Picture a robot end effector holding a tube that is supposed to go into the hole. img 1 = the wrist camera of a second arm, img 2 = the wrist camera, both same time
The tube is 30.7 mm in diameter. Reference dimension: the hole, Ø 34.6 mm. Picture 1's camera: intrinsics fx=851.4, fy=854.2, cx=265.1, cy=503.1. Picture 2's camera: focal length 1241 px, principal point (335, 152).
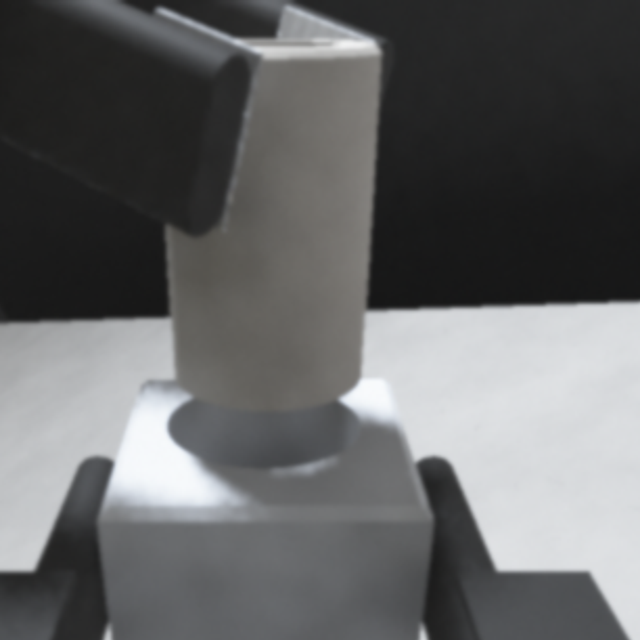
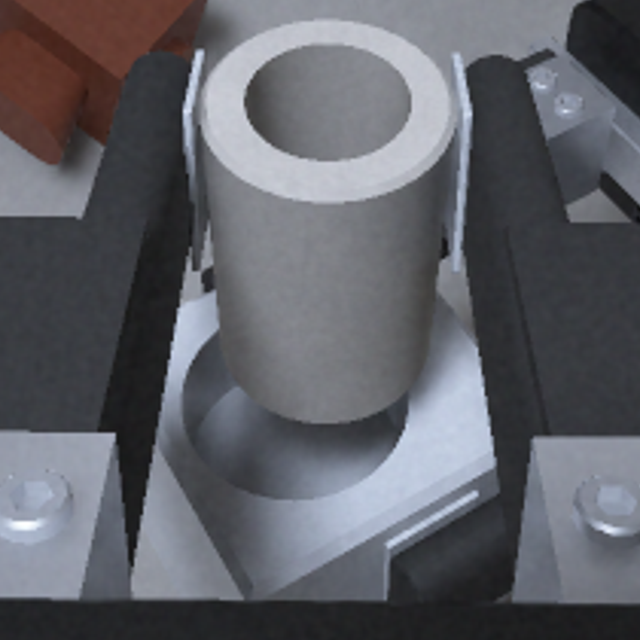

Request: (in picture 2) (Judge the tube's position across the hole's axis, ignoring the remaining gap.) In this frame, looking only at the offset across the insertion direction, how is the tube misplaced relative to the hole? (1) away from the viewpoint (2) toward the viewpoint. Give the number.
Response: 1
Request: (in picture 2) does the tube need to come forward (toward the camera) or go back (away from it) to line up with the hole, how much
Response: forward, 3 mm
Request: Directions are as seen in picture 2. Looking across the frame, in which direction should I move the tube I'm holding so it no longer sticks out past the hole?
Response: To the left.
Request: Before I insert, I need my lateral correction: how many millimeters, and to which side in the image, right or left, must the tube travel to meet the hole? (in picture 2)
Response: 5 mm, left
